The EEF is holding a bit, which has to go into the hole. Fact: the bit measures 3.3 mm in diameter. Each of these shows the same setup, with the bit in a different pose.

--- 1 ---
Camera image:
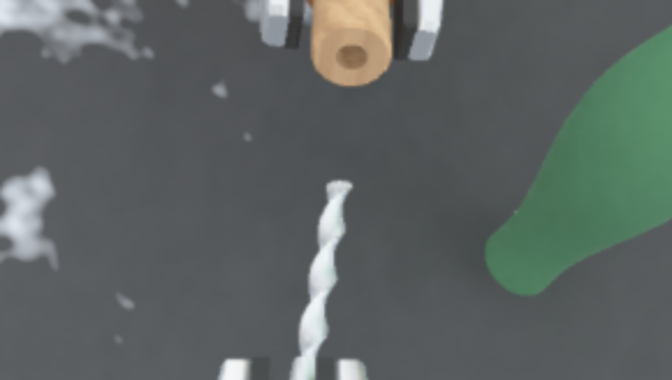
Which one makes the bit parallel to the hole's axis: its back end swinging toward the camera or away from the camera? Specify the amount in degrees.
away, 1°
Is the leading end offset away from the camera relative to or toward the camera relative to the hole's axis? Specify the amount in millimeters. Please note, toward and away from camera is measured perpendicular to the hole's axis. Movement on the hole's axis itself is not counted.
away, 1.2 mm
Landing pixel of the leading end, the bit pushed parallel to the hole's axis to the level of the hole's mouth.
(338, 64)
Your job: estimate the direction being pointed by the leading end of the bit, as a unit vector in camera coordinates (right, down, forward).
[0.14, -0.77, 0.62]

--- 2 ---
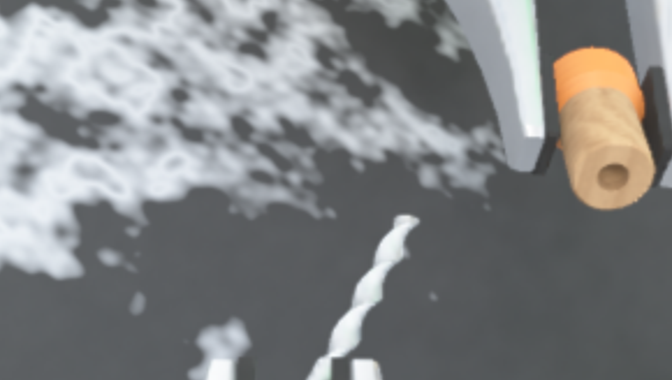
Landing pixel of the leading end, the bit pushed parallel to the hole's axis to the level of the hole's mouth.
(404, 186)
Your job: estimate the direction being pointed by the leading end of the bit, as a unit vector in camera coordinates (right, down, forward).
[0.35, -0.64, 0.68]

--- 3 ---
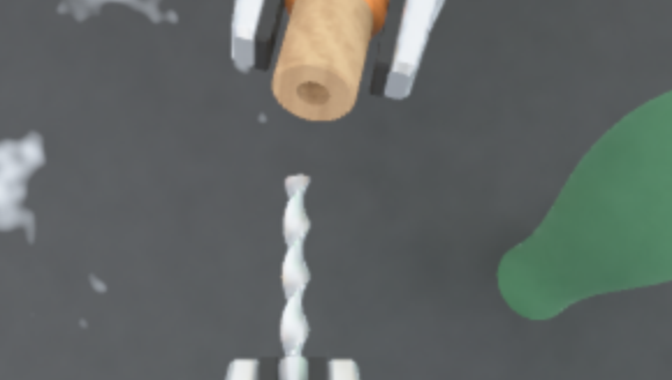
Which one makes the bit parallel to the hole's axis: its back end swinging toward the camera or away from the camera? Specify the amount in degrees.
away, 8°
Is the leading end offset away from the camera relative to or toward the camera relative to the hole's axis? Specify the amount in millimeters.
away, 4.1 mm
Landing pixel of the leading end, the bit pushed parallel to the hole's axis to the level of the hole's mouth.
(313, 115)
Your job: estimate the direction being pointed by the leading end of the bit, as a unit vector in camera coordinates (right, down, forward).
[0.01, -0.79, 0.61]

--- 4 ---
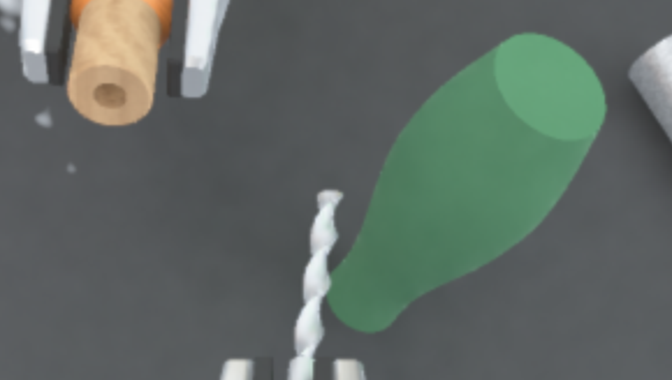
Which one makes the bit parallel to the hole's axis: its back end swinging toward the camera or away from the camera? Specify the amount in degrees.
away, 4°
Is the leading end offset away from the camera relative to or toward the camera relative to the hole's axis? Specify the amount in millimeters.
away, 3.9 mm
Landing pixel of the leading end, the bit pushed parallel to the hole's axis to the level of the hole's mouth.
(330, 137)
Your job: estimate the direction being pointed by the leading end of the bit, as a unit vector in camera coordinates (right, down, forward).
[0.11, -0.74, 0.66]

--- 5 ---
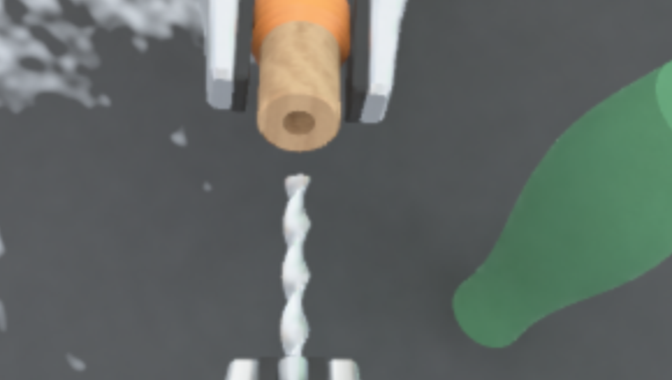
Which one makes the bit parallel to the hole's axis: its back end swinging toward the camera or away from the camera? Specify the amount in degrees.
0°
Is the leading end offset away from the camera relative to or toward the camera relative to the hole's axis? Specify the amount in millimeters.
0.0 mm
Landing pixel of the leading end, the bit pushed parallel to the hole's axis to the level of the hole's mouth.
(298, 123)
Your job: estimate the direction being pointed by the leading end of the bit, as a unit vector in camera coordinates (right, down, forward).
[0.01, -0.79, 0.61]

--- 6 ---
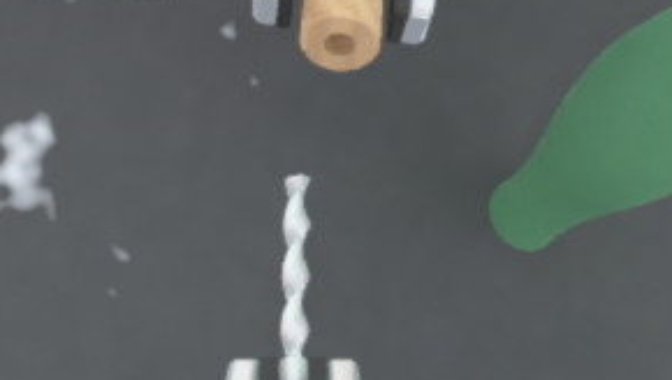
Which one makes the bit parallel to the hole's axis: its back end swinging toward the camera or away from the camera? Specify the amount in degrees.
away, 7°
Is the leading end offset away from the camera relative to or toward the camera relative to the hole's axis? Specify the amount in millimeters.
away, 0.4 mm
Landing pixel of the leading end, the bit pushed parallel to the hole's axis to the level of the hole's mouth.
(310, 44)
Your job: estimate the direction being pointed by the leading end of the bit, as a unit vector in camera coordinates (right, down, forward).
[0.01, -0.79, 0.61]

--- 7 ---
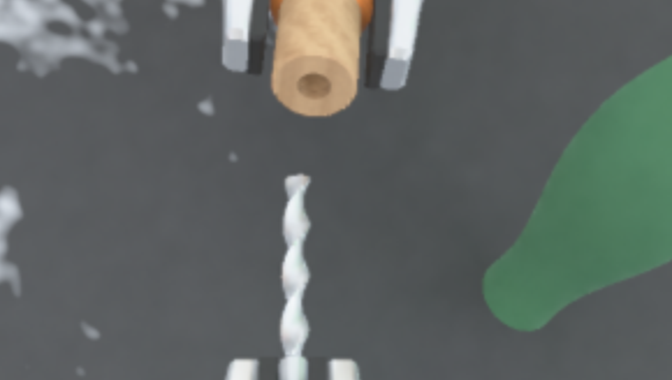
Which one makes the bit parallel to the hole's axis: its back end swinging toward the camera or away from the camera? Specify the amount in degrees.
away, 1°
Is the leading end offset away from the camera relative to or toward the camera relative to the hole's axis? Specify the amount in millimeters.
away, 6.7 mm
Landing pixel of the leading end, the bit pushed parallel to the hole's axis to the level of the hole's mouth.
(302, 124)
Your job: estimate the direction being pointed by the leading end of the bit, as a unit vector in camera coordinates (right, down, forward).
[0.01, -0.79, 0.61]

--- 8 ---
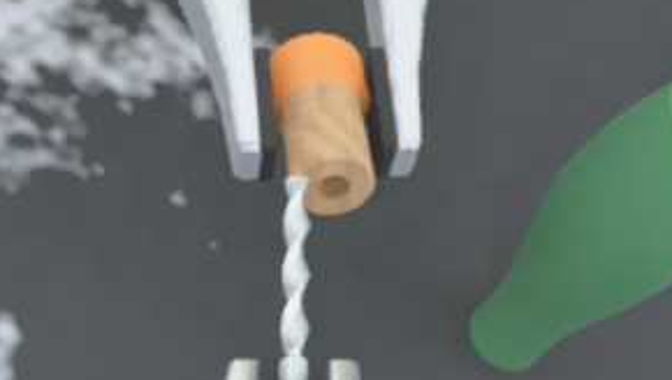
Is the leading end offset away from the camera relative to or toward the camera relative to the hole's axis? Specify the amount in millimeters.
toward, 3.5 mm
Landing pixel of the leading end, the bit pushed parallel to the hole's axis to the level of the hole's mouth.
(296, 174)
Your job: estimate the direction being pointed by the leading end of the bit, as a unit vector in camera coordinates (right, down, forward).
[0.01, -0.79, 0.61]
